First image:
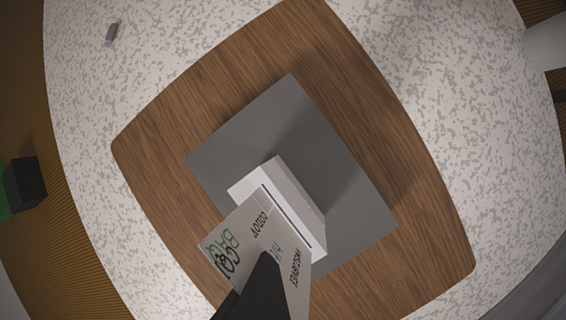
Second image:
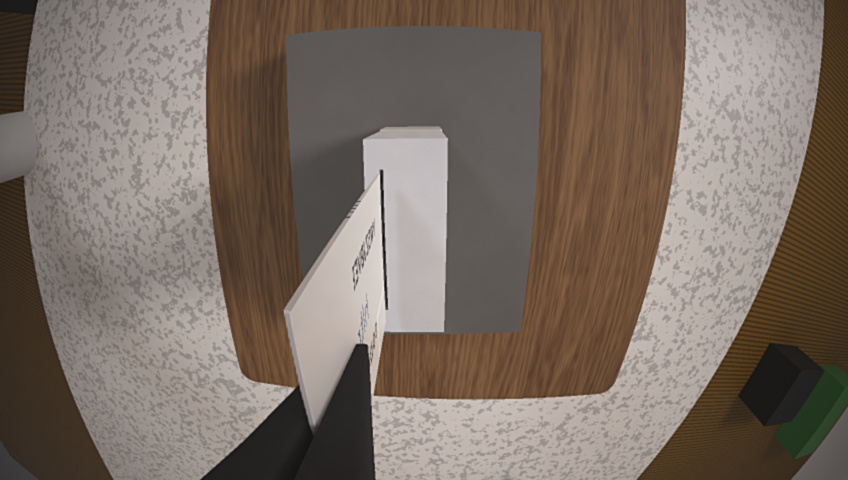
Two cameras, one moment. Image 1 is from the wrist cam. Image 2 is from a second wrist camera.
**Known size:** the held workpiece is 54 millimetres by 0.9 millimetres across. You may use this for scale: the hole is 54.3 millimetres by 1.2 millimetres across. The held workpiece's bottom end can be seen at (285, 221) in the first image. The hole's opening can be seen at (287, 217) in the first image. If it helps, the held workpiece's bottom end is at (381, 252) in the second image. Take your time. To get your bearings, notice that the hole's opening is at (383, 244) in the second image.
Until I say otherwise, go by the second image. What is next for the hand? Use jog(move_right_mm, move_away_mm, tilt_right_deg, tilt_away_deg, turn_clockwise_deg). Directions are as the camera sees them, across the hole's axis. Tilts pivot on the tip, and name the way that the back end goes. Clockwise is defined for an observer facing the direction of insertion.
jog(0.0, 0.0, 0, 0, 0)
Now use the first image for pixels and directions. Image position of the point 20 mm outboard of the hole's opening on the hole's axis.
(283, 228)
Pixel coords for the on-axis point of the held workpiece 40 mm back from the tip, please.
(276, 249)
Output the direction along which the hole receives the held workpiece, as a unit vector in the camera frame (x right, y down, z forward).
[0.12, -0.09, 0.99]
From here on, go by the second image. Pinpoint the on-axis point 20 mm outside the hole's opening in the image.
(377, 266)
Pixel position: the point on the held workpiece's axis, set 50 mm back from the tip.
(358, 335)
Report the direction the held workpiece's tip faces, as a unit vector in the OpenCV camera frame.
[0.00, -0.33, 0.94]
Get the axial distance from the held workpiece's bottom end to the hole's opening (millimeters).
8.3 mm
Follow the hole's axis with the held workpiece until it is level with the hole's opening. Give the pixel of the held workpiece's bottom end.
(383, 244)
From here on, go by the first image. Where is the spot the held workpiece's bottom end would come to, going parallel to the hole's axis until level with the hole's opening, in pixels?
(287, 217)
